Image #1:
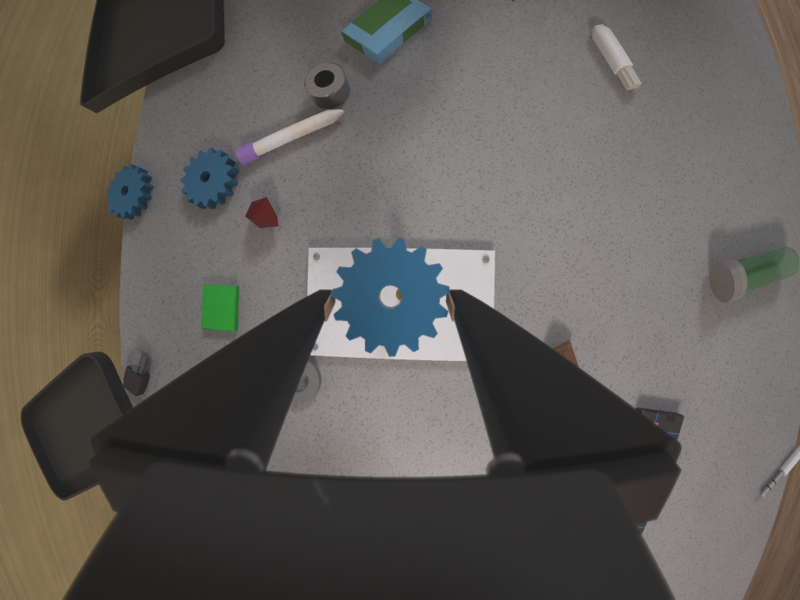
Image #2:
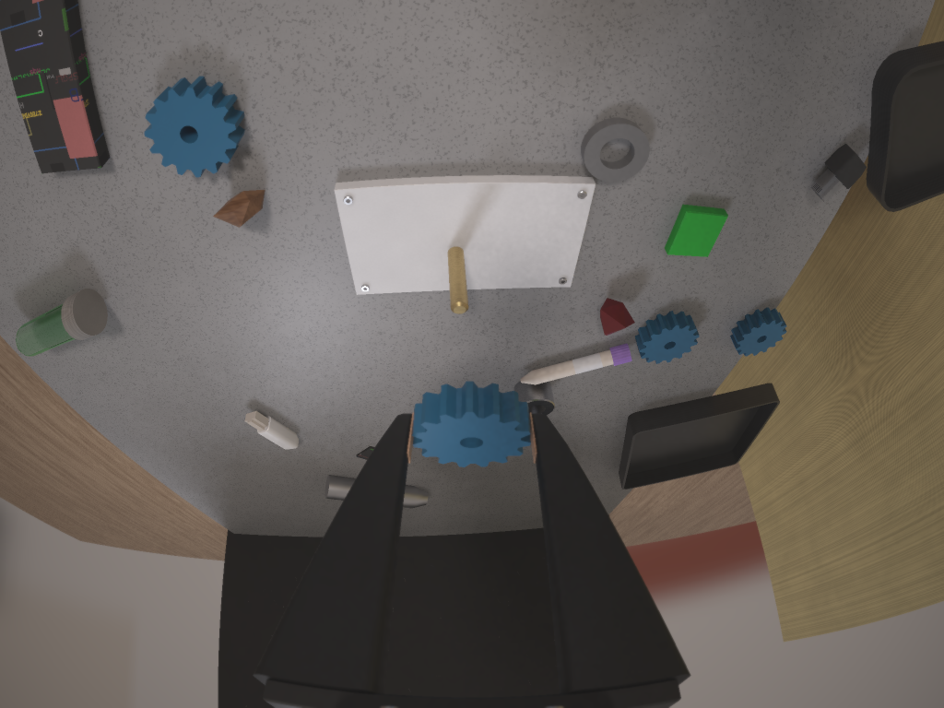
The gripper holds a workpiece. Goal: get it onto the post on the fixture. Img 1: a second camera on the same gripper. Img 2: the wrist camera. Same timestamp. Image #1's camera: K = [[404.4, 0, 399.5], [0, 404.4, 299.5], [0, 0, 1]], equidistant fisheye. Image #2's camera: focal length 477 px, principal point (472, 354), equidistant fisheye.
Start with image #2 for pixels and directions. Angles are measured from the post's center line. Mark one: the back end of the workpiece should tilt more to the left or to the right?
right

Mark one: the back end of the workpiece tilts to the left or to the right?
left

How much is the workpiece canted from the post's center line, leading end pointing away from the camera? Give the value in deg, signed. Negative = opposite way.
3

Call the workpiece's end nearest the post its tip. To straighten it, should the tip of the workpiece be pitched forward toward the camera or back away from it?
The tip should be pitched forward toward the camera.

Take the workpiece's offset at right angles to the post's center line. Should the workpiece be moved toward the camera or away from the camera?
away from the camera

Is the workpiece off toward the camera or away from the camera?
toward the camera

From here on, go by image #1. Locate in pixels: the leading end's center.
(391, 296)

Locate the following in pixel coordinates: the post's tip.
(403, 294)

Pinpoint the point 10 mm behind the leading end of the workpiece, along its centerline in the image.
(390, 297)

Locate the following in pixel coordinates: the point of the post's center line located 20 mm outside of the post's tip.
(400, 293)

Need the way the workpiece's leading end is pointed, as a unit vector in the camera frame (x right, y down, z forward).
[0.00, -0.05, 1.00]

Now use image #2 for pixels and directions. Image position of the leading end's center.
(471, 413)

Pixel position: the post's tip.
(459, 310)

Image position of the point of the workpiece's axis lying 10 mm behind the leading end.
(471, 438)

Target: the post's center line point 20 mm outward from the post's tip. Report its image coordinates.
(462, 348)

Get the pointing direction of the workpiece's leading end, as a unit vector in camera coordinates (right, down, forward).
[0.00, -0.79, 0.62]

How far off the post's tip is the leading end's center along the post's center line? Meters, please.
0.0503 m

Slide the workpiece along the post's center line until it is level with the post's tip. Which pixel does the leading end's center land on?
(463, 308)

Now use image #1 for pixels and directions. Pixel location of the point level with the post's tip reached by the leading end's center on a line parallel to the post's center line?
(400, 296)

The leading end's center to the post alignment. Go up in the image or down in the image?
up

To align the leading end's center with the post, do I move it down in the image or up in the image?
up

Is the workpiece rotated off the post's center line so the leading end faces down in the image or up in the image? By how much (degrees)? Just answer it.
up, 2°

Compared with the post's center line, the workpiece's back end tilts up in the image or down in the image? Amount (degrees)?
down, 2°
